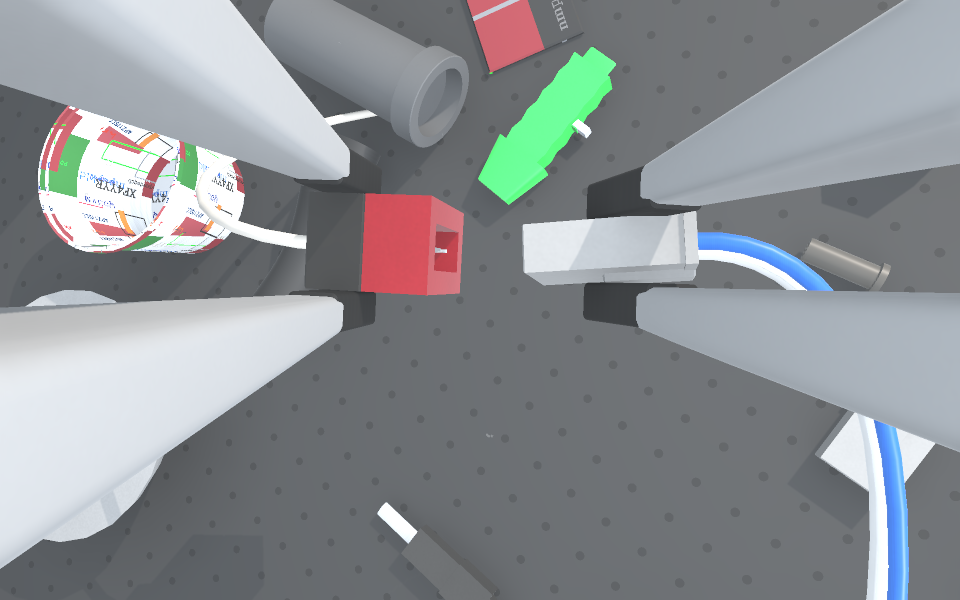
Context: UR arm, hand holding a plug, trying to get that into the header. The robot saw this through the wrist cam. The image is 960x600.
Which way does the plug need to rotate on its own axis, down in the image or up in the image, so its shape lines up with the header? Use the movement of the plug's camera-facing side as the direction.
down

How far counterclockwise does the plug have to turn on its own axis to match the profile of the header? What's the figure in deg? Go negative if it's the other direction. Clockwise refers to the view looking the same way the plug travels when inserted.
6
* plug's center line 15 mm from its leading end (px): (613,252)
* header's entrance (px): (447,250)
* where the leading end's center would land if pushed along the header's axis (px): (438,252)

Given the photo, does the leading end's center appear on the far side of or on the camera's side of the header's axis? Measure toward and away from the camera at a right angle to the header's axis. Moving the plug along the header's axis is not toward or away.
camera's side

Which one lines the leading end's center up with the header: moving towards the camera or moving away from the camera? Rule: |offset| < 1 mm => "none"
away
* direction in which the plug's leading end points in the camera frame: [-0.97, 0.05, 0.24]

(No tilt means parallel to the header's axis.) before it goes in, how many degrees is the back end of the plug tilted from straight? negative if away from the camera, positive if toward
+4°

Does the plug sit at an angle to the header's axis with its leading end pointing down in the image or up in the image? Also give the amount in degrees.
6° down
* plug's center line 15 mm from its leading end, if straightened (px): (613,261)

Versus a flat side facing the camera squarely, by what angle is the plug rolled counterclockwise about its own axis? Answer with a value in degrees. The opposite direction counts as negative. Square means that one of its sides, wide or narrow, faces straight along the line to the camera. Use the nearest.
-9

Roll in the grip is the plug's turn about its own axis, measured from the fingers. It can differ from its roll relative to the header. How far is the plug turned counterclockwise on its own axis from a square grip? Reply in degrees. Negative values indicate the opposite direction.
-5

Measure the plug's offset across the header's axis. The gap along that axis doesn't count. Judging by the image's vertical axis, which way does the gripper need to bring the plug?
Up

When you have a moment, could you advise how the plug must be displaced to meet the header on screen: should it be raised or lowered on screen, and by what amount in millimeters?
Raised, 0.7 mm
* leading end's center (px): (532,257)
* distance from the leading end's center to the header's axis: 8.2 mm
